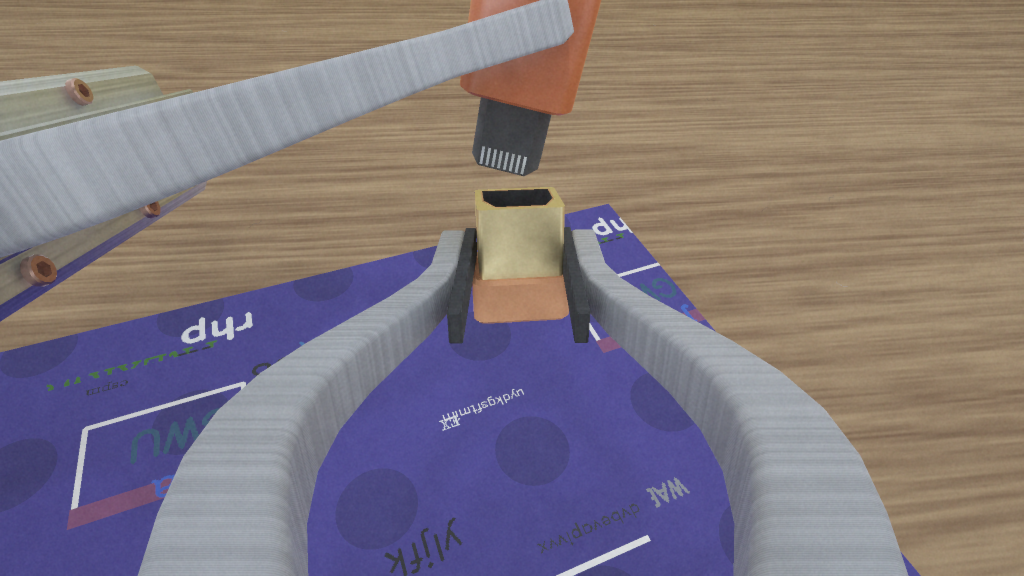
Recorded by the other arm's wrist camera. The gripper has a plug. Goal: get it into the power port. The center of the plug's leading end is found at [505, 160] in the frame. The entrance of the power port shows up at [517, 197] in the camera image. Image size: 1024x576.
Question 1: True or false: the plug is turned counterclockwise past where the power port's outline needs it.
False

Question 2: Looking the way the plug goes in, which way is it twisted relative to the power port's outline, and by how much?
Clockwise, 13°

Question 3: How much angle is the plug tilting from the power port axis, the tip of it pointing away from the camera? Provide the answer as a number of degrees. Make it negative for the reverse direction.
12

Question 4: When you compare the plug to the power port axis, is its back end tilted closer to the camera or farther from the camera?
closer

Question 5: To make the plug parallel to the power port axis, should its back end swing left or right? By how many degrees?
12° left

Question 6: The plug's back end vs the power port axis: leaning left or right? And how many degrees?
12° right

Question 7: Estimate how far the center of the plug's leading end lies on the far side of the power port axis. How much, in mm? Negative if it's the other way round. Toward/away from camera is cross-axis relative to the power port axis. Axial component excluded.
0.4
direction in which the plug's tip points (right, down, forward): [-0.19, 0.78, 0.60]
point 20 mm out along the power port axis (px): [516, 92]
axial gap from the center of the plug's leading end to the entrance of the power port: 7.5 mm
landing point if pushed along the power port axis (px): [506, 197]
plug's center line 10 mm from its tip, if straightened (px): [504, 106]
